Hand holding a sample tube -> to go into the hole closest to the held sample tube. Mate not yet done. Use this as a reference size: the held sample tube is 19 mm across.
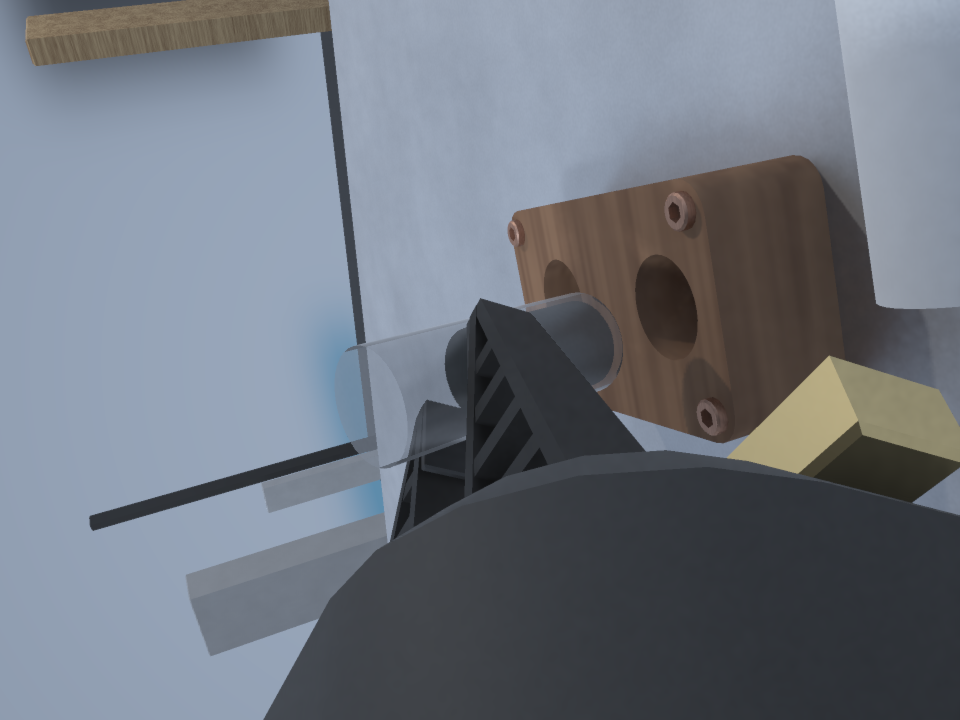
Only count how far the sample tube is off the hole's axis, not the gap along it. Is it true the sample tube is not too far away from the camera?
No

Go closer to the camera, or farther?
Closer.

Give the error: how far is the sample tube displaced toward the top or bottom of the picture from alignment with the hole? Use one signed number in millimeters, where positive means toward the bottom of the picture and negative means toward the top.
+2 mm

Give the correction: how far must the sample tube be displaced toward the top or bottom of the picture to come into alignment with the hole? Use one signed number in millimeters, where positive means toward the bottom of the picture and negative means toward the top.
-2 mm

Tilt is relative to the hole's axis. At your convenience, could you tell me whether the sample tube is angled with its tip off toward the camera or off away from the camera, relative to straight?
Away

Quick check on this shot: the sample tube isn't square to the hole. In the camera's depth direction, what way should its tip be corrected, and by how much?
Toward the camera, 21.3°

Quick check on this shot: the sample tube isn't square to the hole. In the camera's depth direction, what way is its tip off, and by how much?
Away from the camera, 21.3°
